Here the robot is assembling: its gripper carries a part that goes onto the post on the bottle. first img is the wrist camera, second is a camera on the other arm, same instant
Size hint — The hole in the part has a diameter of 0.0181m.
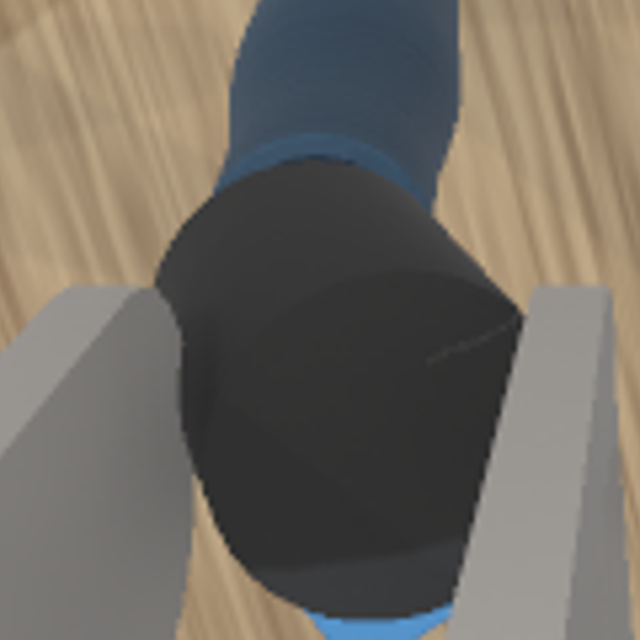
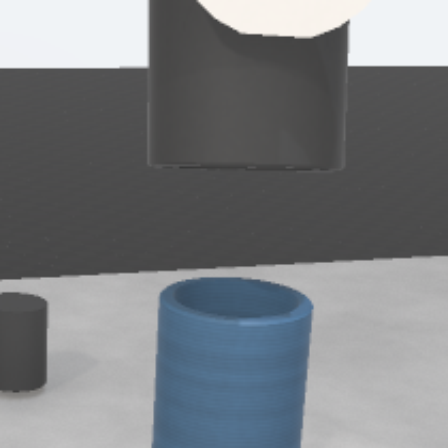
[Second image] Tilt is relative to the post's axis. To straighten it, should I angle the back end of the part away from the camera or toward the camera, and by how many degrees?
Toward the camera, 13 degrees
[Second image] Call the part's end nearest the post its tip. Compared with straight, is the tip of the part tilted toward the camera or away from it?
The tip is tilted 13° toward the camera.
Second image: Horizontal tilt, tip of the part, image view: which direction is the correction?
Left
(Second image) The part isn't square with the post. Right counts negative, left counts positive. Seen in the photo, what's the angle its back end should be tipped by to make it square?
-3°
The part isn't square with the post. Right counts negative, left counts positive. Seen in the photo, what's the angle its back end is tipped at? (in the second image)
3°
